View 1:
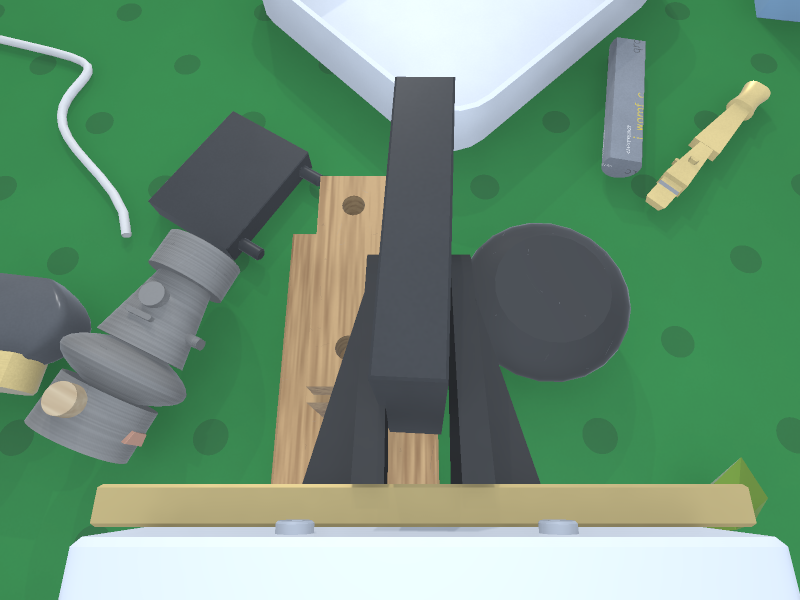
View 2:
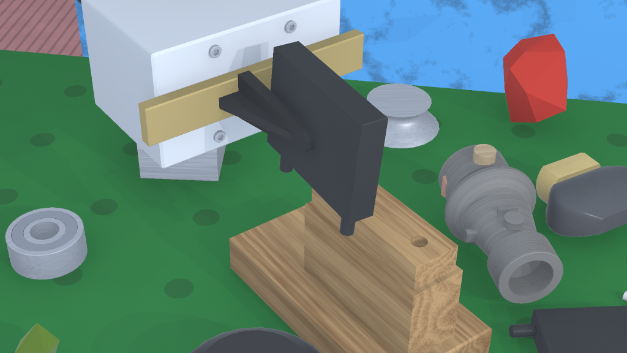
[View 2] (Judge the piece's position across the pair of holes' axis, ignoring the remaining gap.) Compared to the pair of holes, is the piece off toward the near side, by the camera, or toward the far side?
Toward the far side, 1.1 mm.
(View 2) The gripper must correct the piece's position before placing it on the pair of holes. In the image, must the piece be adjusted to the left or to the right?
To the right
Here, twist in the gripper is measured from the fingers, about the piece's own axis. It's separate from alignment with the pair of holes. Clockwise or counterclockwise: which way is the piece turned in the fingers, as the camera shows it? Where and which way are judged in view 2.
clockwise
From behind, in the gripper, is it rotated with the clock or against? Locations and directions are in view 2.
with
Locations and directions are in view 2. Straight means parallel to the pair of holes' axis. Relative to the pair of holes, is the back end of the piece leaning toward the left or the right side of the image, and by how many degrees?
Toward the right side, 4 degrees
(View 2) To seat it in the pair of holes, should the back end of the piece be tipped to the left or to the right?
left
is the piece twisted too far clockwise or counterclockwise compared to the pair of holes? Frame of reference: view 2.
clockwise
